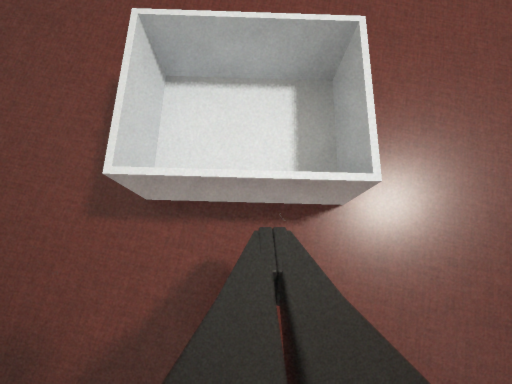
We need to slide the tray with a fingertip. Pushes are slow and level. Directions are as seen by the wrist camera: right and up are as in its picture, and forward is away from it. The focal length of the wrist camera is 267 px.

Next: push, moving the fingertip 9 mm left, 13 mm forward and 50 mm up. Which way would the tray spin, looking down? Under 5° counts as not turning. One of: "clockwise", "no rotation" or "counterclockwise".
no rotation
